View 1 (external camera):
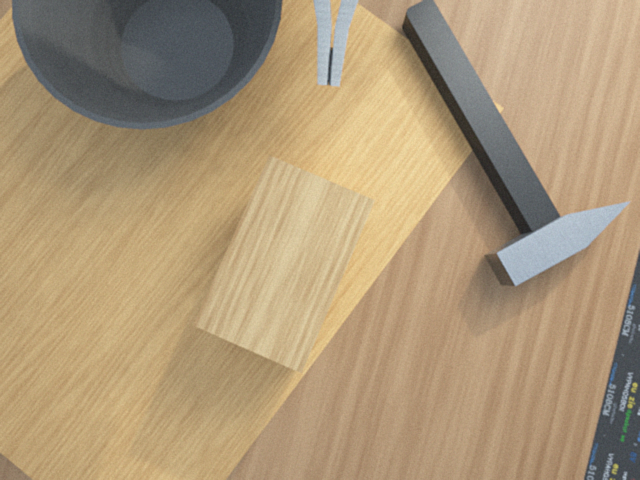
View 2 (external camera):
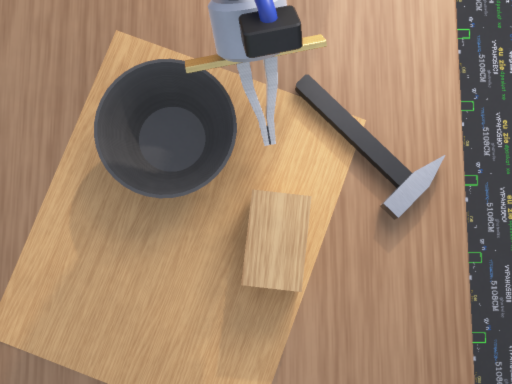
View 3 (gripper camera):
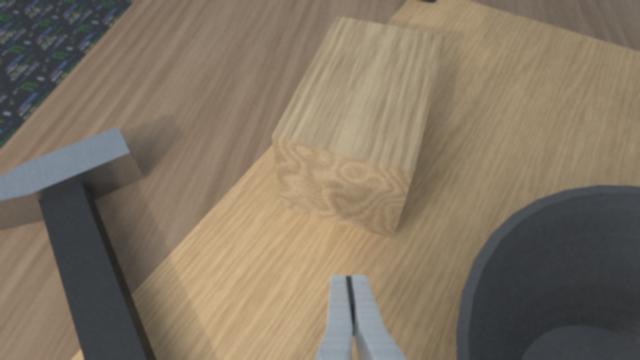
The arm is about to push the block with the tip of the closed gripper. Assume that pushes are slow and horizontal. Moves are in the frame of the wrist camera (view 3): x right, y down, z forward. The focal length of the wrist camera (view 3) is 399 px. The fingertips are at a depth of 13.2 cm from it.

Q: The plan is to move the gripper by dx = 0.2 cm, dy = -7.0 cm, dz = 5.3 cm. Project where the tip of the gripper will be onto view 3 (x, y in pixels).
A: [345, 106]

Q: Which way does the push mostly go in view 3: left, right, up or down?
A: up

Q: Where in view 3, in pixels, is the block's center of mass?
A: [363, 121]

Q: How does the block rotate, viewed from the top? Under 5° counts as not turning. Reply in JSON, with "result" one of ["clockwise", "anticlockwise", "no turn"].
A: {"result": "clockwise"}

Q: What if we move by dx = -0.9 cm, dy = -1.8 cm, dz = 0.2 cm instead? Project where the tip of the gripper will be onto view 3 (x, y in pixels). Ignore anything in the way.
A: [321, 234]

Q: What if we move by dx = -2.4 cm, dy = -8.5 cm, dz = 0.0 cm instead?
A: [274, 34]

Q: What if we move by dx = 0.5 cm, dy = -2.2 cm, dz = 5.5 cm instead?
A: [351, 210]

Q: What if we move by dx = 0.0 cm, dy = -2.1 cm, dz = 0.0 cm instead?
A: [347, 226]

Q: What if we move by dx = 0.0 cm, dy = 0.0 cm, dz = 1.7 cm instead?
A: [344, 277]

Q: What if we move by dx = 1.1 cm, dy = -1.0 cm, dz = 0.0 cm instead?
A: [380, 258]
